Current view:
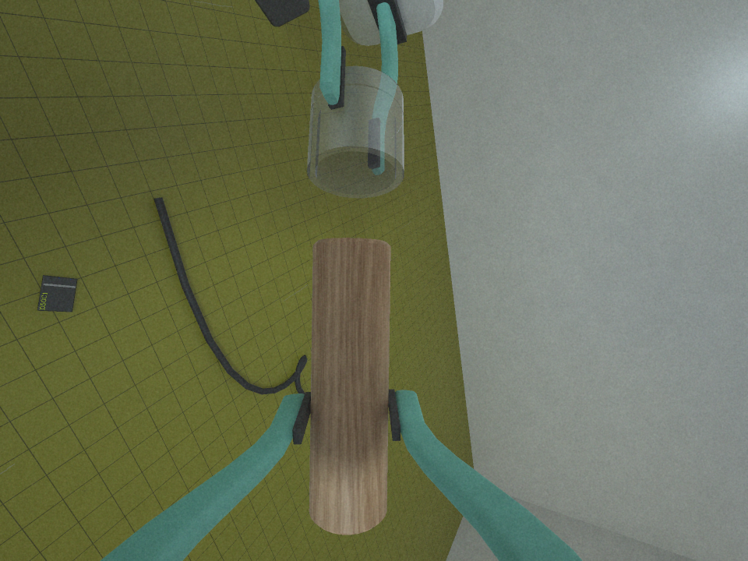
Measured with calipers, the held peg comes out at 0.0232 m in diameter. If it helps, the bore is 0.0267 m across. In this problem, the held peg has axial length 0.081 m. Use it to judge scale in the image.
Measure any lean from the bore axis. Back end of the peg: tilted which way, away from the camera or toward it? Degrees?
Away from the camera, 14.3°
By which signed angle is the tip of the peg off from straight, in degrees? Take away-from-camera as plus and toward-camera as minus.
-14.3°
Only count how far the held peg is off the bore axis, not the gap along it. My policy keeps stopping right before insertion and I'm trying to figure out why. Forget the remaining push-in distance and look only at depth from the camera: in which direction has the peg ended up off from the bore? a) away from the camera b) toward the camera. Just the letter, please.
b
